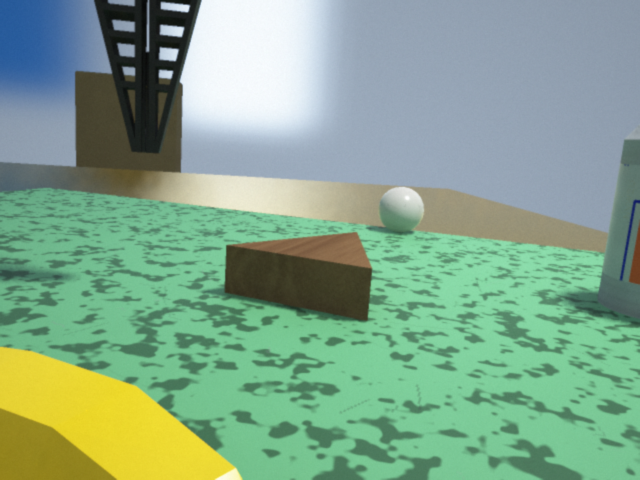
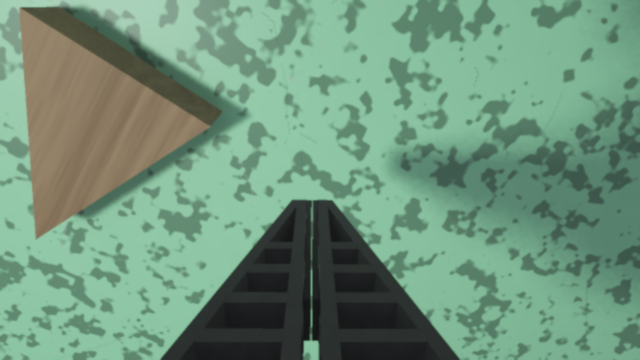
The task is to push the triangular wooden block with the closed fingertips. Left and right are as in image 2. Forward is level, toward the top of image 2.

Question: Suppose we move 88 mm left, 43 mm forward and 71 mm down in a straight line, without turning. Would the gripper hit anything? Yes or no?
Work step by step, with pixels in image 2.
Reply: Path of the gripper's tip: [312, 216] to [86, 34]
Height above the table: 59 mm to -12 mm
After 64 mm, a finger hits the triangular wooden block at [178, 118].
Answer: Yes
